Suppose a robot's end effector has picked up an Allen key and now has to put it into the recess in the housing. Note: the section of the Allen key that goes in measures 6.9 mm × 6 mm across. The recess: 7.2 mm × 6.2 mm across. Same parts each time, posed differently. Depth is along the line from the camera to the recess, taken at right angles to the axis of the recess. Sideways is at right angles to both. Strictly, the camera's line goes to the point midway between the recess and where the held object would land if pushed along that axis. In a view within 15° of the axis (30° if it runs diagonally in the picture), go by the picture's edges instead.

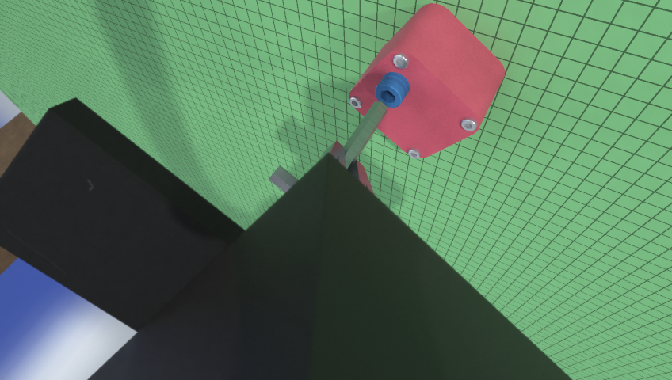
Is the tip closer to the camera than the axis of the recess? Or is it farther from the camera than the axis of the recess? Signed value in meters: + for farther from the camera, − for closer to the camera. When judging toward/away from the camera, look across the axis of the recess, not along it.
0.000
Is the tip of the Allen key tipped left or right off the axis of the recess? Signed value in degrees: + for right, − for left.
0
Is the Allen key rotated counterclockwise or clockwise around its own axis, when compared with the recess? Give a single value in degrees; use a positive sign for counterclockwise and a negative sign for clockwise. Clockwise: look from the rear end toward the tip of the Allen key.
0
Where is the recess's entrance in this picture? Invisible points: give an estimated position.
(387, 96)

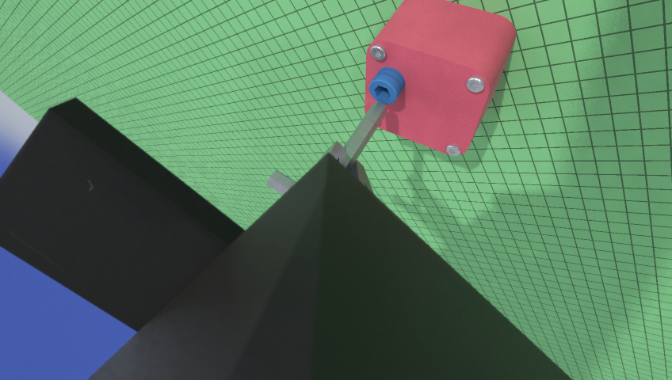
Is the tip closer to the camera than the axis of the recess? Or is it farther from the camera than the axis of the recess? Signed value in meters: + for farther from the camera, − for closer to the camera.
0.006
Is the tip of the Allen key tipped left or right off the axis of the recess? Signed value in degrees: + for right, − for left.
0
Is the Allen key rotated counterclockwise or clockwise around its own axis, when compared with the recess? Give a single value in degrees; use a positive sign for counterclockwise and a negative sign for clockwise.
-16
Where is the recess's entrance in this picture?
(382, 92)

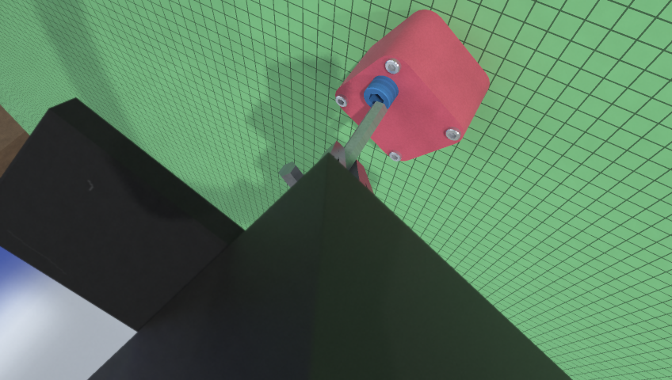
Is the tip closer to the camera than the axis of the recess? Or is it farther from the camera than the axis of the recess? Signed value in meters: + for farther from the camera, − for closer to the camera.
-0.001
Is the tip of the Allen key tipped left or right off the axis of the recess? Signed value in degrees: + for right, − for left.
-1
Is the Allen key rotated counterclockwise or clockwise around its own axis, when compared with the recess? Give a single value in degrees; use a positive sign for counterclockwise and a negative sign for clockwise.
-20
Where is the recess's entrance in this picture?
(376, 100)

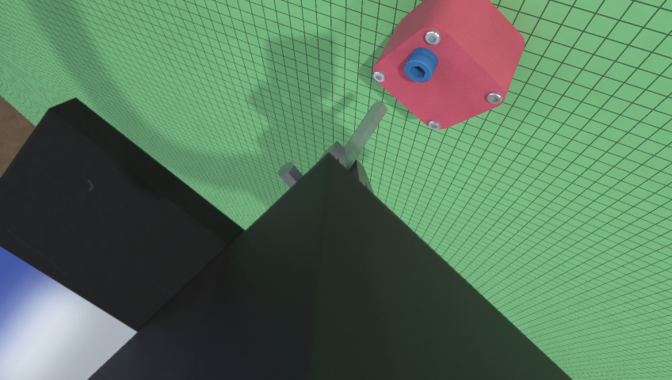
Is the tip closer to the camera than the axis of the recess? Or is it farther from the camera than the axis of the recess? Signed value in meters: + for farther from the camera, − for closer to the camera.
0.002
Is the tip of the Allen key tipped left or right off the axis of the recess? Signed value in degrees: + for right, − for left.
4
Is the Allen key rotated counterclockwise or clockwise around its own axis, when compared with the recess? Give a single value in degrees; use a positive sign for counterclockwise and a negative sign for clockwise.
-19
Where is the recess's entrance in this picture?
(417, 72)

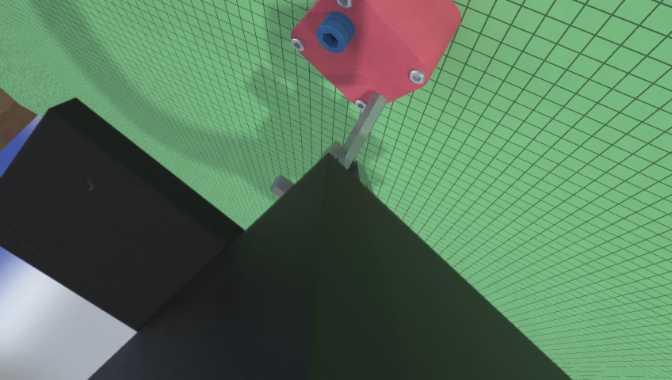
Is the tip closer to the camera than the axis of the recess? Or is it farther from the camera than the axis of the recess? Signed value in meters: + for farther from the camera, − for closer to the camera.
0.009
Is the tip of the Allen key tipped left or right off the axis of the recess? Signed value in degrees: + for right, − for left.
-3
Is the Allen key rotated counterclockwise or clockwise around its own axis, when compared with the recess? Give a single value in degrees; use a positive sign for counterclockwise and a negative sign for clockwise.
2
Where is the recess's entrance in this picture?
(330, 40)

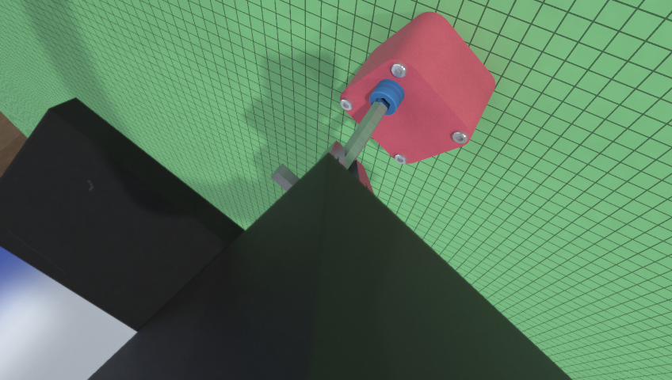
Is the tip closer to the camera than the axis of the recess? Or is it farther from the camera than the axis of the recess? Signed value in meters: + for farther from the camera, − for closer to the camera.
0.000
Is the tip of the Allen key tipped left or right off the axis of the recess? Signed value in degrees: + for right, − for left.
0
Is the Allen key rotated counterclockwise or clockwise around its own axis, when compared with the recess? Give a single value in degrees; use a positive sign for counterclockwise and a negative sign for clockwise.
0
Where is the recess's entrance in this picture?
(382, 104)

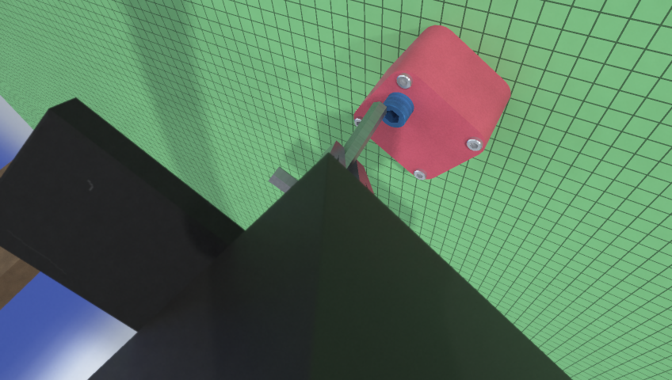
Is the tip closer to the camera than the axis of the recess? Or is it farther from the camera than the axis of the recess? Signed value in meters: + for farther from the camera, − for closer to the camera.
-0.001
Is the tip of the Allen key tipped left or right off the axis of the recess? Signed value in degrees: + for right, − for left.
-2
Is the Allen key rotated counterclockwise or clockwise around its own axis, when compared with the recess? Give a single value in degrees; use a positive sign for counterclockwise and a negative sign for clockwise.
1
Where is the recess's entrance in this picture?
(391, 116)

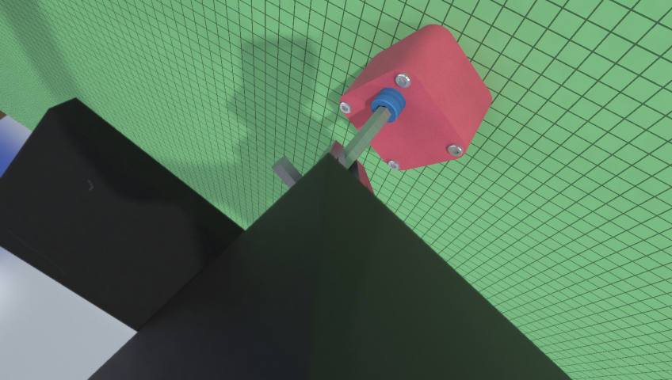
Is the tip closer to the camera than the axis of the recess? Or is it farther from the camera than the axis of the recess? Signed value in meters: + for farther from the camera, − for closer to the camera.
-0.001
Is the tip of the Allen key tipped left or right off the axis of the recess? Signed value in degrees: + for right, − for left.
3
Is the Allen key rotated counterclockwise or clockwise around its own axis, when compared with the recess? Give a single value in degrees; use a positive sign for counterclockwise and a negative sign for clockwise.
-1
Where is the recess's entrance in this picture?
(383, 111)
